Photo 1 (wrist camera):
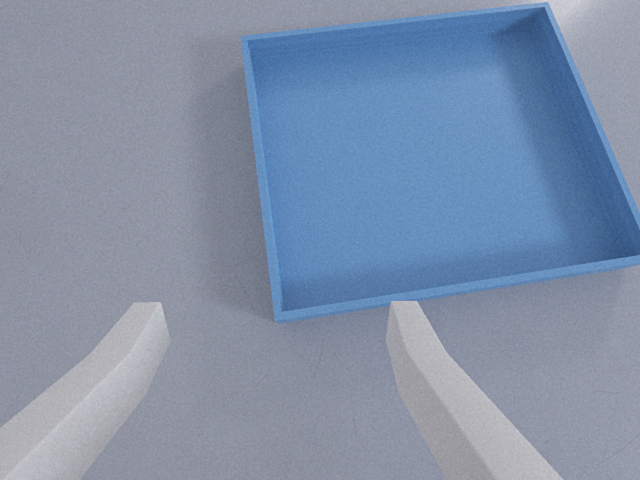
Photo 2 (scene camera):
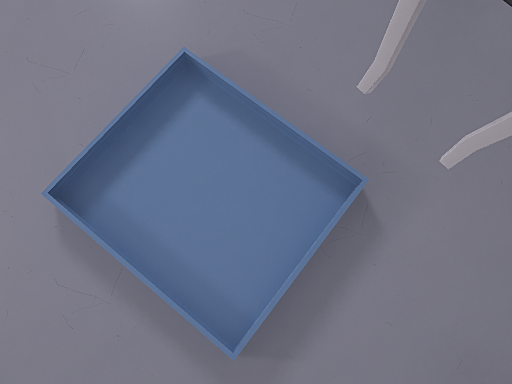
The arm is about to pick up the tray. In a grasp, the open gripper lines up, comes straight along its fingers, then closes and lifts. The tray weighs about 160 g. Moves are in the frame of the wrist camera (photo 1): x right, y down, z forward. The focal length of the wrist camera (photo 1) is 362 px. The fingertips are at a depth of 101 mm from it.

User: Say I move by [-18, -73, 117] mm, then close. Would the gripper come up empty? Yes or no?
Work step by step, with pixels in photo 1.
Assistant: Open fingertips: [219, 156] and [322, 157]
Their height above the table: 15 mm
Way in: clear.
The fingers overlap it by 17 mm from their tips.
Width at the pads: 6 mm
Once gripped, the pads press on it head-on.
Weight: about 160 g
Center of mass: [423, 152]
The pads can hold that.
Answer: No
